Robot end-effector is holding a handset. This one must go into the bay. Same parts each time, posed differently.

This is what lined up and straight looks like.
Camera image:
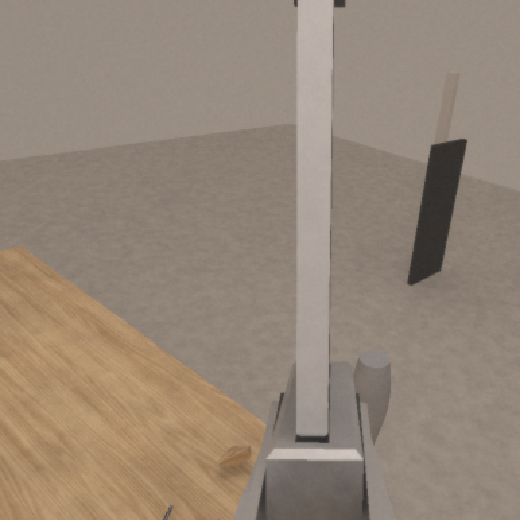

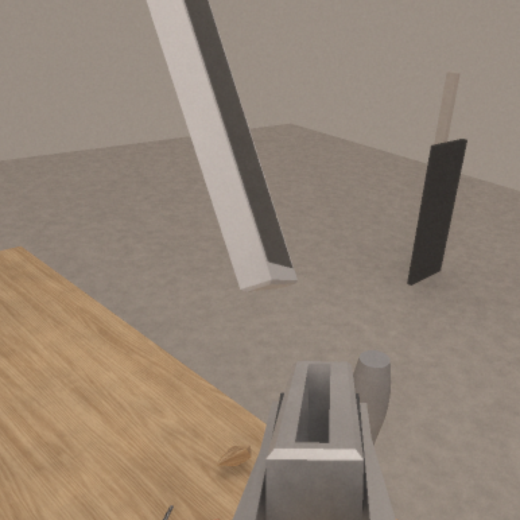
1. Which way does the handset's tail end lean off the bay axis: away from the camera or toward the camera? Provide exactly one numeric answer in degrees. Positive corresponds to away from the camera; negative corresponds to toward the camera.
8

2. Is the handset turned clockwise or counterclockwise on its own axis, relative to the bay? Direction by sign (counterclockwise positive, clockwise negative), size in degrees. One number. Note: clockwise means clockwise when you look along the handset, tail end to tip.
0

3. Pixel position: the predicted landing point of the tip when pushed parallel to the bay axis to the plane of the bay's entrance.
[276, 394]

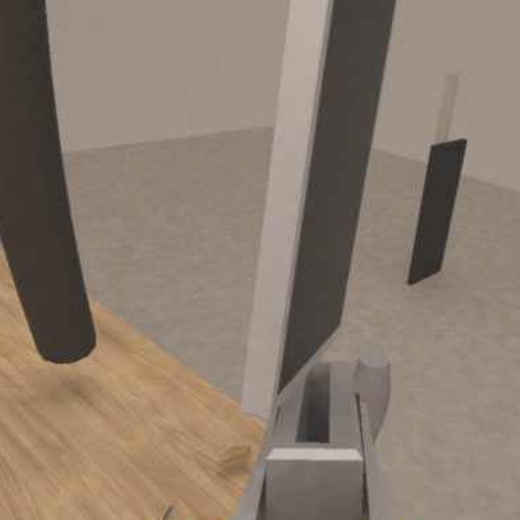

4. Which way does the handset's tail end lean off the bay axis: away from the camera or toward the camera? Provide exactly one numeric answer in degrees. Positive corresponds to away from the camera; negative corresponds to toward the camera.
-7

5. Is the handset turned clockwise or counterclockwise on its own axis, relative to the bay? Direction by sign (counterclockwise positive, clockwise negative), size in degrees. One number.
-13

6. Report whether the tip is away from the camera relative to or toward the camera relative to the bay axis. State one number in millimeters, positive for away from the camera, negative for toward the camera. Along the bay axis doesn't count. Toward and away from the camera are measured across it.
0.0

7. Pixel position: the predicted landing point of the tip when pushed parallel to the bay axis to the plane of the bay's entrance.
[300, 394]

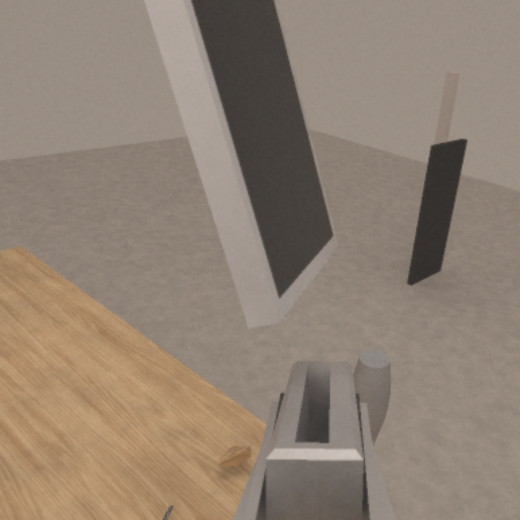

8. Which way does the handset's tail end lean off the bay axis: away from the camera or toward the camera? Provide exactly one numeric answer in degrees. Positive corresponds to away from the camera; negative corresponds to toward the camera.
-7

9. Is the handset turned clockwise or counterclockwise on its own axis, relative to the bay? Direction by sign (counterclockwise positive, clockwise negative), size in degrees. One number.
-12

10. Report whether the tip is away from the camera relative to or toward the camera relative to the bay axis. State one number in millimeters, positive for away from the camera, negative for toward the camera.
-6.5

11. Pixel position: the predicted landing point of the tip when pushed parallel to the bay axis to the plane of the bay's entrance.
[303, 401]

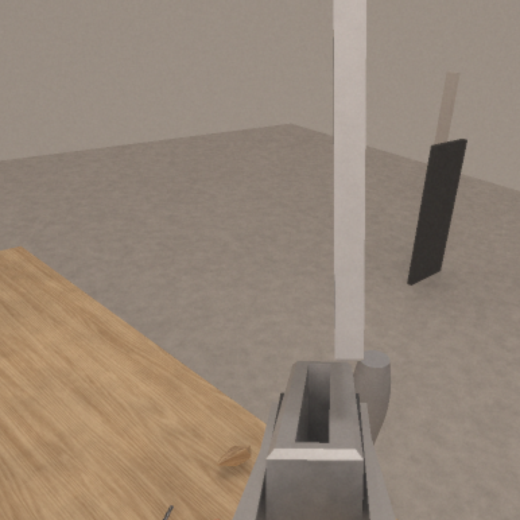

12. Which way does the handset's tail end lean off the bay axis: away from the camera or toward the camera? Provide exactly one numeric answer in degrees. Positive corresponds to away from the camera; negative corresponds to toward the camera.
0

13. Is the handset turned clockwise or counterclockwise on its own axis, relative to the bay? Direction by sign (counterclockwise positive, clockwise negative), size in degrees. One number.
0

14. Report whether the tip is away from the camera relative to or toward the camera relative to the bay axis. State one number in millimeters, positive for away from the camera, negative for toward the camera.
11.7

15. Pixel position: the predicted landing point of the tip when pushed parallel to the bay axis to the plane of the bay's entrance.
[345, 383]
